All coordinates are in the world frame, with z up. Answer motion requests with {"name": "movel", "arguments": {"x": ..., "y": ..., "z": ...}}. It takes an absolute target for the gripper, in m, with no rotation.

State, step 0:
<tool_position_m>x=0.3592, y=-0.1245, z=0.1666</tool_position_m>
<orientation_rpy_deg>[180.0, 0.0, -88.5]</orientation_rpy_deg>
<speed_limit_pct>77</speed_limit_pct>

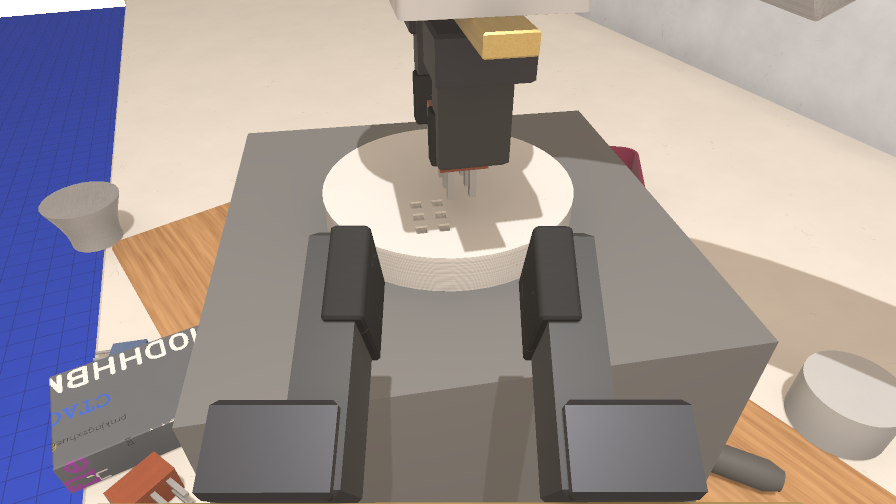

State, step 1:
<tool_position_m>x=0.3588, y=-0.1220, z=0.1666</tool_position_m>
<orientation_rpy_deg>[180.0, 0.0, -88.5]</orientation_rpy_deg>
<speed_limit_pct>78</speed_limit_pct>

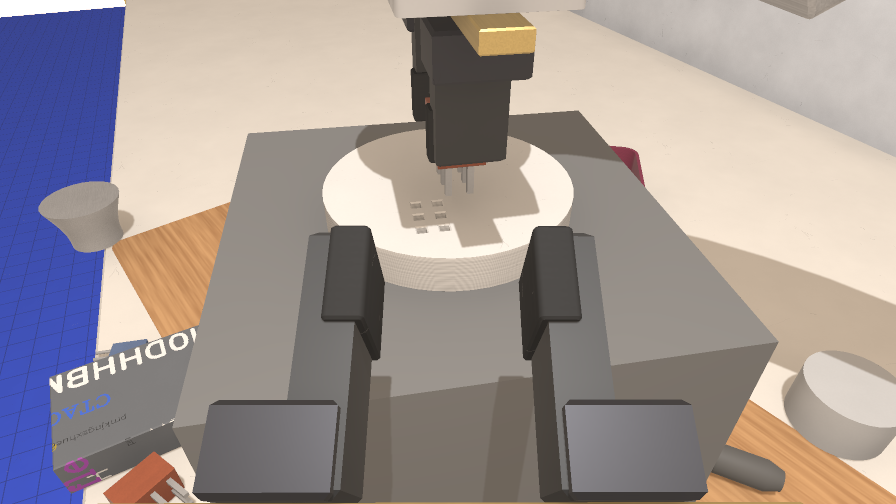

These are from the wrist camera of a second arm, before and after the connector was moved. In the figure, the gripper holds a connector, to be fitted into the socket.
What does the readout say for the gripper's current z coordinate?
0.1666 m
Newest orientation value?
[180.0, 0.0, -88.5]
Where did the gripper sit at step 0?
x=0.3592, y=-0.1245, z=0.1666
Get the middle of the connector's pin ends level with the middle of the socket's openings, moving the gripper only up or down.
{"name": "movel", "arguments": {"x": 0.3588, "y": -0.1220, "z": 0.1619}}
